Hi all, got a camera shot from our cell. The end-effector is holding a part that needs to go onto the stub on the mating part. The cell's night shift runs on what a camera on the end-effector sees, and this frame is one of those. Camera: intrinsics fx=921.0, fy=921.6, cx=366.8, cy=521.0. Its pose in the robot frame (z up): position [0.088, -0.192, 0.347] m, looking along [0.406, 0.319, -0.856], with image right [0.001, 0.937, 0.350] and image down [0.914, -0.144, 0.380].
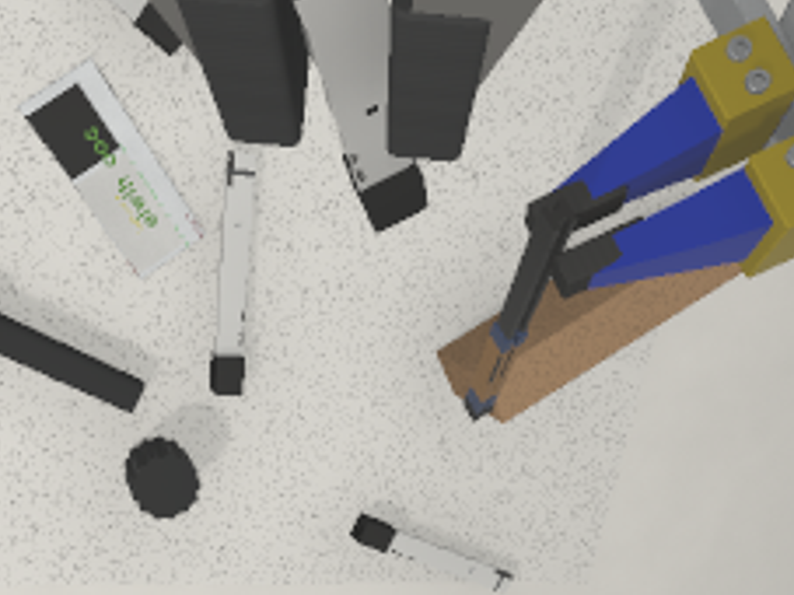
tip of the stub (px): [558, 214]
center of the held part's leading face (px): [390, 194]
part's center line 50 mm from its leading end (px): [362, 81]
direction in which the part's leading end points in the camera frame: [0.10, -0.05, 0.99]
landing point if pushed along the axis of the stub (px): [388, 224]
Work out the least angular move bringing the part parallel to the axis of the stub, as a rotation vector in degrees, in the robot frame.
[-5, -11, -8]
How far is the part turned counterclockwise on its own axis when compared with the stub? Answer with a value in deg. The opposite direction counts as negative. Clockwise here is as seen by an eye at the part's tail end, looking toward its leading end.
-4
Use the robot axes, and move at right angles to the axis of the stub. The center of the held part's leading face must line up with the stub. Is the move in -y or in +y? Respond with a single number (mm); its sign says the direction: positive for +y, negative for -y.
32
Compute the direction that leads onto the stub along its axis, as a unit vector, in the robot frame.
[0.56, 0.28, -0.78]
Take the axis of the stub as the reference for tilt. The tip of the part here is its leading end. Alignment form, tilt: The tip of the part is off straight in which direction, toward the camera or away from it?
The tip is off straight by 14° away from the camera.
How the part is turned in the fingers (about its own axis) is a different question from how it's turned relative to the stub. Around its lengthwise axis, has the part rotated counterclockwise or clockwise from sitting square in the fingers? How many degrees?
counterclockwise, 31°
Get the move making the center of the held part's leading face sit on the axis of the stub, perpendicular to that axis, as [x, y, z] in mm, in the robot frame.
[-1.8, 32.4, 10.5]
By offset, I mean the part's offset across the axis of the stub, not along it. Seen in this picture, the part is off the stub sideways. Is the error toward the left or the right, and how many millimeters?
Toward the left, 32 mm
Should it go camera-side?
No.
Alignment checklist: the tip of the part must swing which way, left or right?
left
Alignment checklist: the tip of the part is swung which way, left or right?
right
